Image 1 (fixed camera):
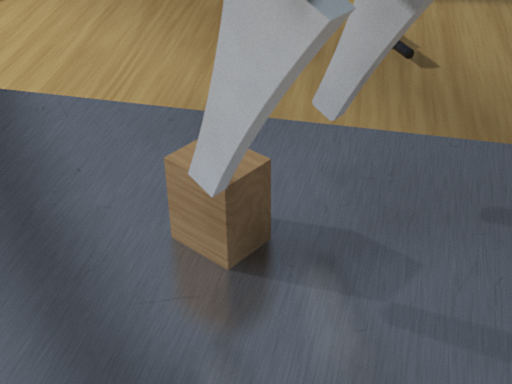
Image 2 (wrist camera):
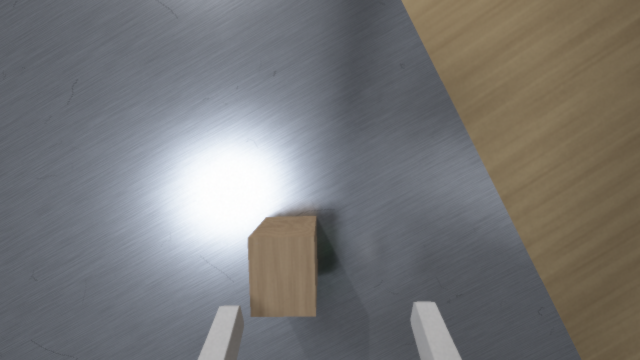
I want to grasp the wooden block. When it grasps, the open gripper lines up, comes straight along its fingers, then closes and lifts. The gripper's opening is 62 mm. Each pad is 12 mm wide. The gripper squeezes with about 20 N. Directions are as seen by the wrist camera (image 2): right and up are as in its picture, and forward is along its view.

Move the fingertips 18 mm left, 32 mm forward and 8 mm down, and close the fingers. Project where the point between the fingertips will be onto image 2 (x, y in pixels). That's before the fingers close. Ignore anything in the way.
(287, 299)

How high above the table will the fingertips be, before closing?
10 mm

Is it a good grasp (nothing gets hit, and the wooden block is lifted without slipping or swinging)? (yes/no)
no

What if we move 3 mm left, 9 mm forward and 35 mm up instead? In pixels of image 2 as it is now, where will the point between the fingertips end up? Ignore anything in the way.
(318, 213)

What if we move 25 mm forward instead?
(325, 288)

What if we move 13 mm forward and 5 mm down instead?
(326, 311)
